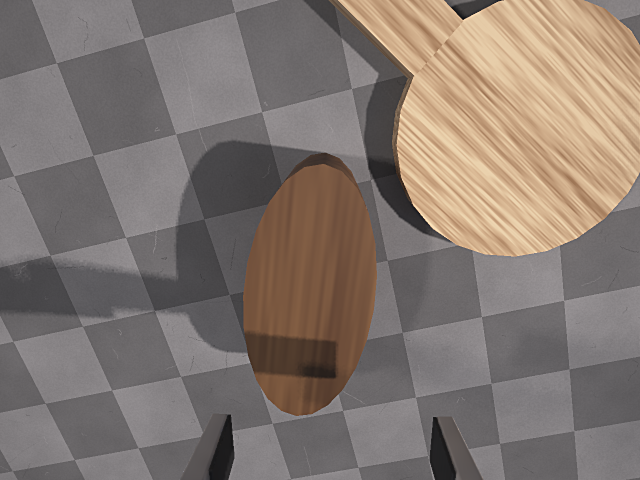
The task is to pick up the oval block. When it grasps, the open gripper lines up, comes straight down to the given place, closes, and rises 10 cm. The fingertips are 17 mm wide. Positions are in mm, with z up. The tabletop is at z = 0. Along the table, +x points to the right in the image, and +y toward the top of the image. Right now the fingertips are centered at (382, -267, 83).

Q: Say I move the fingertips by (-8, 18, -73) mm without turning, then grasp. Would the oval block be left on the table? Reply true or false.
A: false

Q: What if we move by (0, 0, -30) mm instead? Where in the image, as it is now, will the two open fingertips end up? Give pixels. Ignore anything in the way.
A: (250, 377) and (412, 379)

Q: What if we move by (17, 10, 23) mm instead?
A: (275, 473) and (523, 477)

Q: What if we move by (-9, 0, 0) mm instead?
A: (204, 435) and (401, 437)

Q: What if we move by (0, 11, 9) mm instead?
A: (223, 426) and (441, 429)

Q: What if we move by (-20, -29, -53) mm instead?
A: (221, 399) and (356, 401)

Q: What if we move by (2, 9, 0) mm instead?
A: (236, 412) and (438, 414)

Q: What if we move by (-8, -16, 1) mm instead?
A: (211, 475) and (403, 479)
